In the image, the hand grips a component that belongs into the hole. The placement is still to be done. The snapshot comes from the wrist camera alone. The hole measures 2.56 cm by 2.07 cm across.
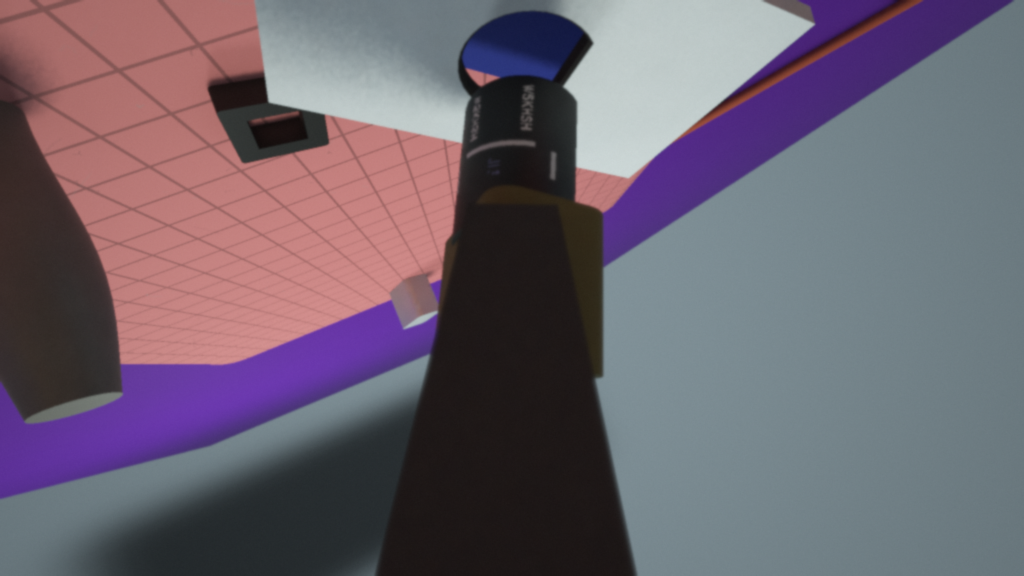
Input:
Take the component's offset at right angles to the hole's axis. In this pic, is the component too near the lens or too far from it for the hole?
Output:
Too far

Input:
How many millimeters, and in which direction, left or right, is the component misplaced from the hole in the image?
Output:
1.0 mm, left

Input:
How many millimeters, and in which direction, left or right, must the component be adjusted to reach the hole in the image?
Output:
1.0 mm, right

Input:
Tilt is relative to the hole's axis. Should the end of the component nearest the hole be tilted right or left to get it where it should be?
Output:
left
